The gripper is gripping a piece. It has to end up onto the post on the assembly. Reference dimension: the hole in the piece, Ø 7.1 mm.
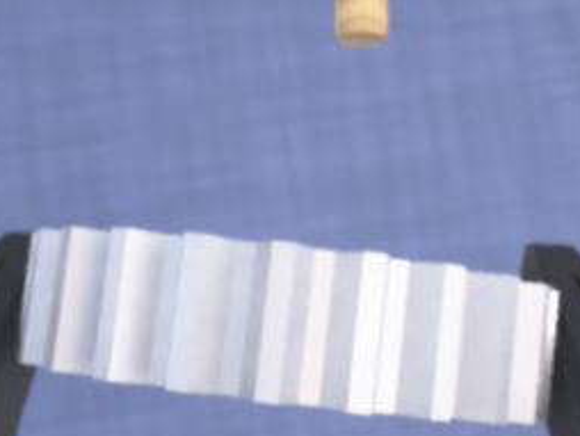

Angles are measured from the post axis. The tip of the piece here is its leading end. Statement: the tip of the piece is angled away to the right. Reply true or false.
true

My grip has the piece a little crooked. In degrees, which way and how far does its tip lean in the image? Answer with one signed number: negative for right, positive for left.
-6°

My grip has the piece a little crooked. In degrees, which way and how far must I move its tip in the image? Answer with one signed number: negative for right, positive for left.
6°

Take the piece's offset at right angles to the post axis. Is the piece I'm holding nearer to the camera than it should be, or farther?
It's farther than it should be.

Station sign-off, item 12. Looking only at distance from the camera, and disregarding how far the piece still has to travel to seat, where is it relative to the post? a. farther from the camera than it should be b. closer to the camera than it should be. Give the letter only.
a

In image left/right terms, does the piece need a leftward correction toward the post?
No
